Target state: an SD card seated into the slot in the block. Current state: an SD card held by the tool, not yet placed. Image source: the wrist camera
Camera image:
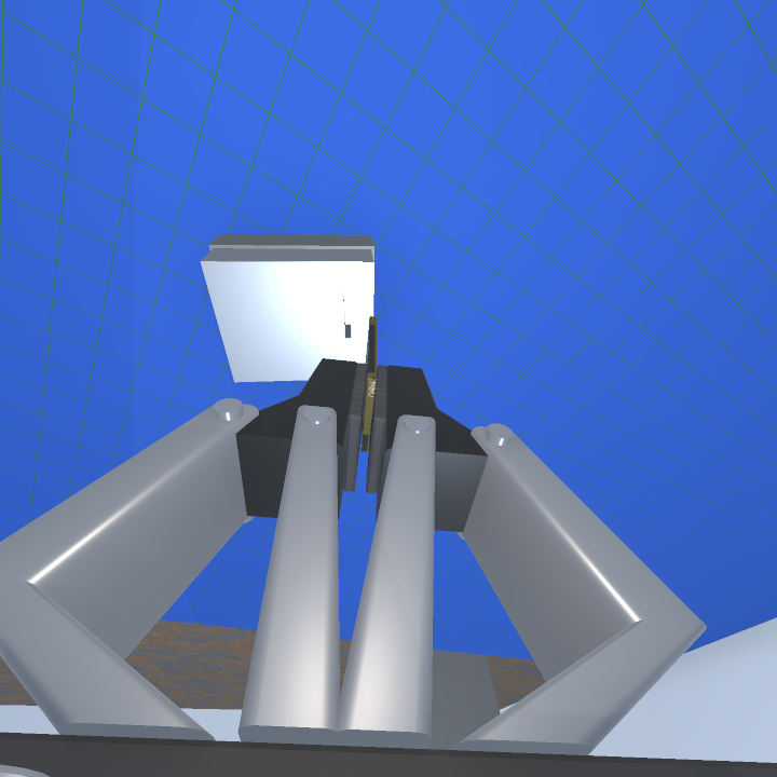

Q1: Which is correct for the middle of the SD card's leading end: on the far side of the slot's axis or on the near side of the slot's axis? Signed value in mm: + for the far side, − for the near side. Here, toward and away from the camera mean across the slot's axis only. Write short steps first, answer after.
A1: Leading end at (369, 350), slot at (347, 310)
Gap along the axis ≈ 33.3 mm
Pushed straight in, it lands at (364, 306)
Its miss has a component of 3.2 px to the near side
Scale that way ≈ 2.4 px/mm
Offset = 3.2 / 2.4 = 1.3 mm
Answer: -1.3
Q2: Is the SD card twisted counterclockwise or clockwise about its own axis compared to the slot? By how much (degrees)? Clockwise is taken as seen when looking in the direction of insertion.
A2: Clockwise, 5 degrees
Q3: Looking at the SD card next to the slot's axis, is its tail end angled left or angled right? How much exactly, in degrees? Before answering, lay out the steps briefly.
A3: Leading end at (369, 350)
30 mm back along its center line: (368, 413)
If it were straight, that would be at (376, 412)
The difference has a component of 8.4 px left
At about 4.0 px/mm, that's 8.4 / 4.0 = 2.1 mm
Its tail end leans asin(2.1 / 30) = 4° that way, so its leading end points right
Answer: Left, 4 degrees
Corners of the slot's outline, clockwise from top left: (342, 279), (349, 279), (351, 338), (345, 338)
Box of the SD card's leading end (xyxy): [363, 315, 376, 381]
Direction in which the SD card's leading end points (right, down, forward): [-0.03, -0.61, 0.79]
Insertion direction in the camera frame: [-0.10, -0.61, 0.79]
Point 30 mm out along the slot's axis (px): (347, 350)
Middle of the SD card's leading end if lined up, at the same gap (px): (347, 355)
